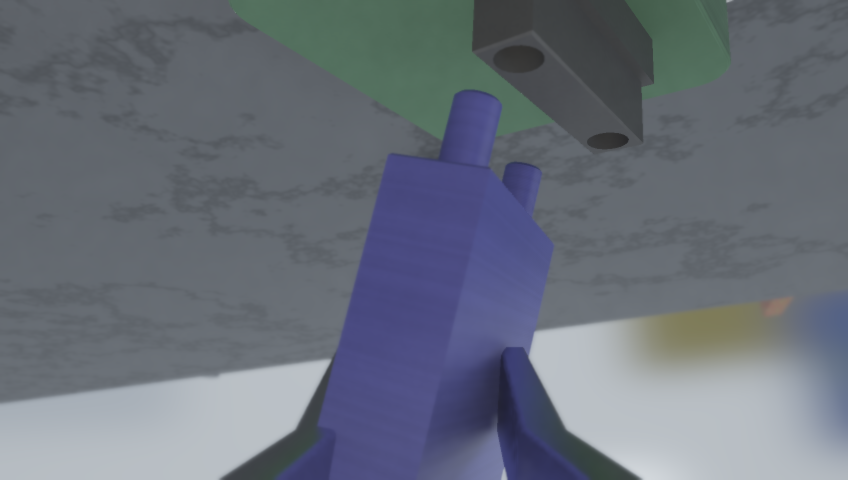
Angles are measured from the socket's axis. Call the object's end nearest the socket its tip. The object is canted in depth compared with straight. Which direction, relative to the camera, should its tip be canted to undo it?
Away from the camera
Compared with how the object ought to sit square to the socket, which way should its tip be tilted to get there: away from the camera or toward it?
Away from the camera
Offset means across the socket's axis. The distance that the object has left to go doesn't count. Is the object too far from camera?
Yes
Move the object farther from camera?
No
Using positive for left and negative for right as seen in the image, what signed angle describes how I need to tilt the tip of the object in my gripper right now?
12°
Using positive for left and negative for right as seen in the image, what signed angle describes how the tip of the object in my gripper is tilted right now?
-12°
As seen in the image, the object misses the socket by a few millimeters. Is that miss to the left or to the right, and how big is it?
To the left, 11.4 mm
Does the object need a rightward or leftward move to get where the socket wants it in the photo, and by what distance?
Rightward, 11.4 mm
